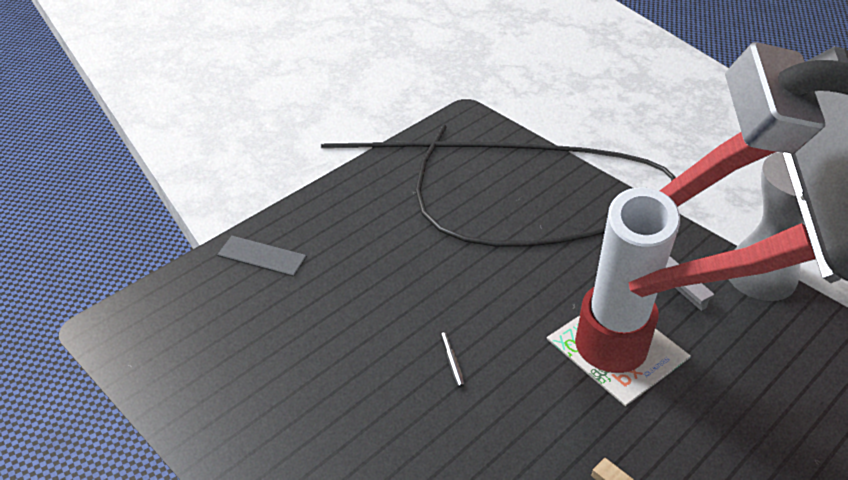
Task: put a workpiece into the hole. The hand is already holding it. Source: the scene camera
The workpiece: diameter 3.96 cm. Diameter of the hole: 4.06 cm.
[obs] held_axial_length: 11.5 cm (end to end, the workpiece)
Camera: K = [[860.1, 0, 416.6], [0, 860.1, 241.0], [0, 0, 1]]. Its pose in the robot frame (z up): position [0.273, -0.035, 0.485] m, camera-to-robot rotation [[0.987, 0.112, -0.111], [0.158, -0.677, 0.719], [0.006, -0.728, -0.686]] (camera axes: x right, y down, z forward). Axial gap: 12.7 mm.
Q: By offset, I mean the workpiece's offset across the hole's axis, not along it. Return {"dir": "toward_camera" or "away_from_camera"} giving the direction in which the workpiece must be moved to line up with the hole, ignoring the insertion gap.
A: {"dir": "away_from_camera"}

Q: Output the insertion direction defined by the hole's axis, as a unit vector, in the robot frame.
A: [0.00, 0.00, -1.00]

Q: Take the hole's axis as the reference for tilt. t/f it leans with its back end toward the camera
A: true

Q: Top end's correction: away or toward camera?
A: away
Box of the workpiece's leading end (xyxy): [592, 280, 651, 332]
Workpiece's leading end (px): (621, 305)
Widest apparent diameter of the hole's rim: 60 px
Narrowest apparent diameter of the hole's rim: 42 px
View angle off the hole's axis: 44 degrees
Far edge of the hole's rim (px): (625, 289)
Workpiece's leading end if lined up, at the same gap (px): (623, 297)

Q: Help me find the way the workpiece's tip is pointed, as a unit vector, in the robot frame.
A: [0.05, 0.29, -0.96]
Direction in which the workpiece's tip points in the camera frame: [0.09, 0.51, 0.86]
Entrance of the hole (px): (620, 309)

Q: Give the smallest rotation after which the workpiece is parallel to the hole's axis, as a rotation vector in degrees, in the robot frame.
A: [-17, 3, 0]
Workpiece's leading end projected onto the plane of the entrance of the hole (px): (618, 318)
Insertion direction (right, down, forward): [-0.01, 0.73, 0.69]
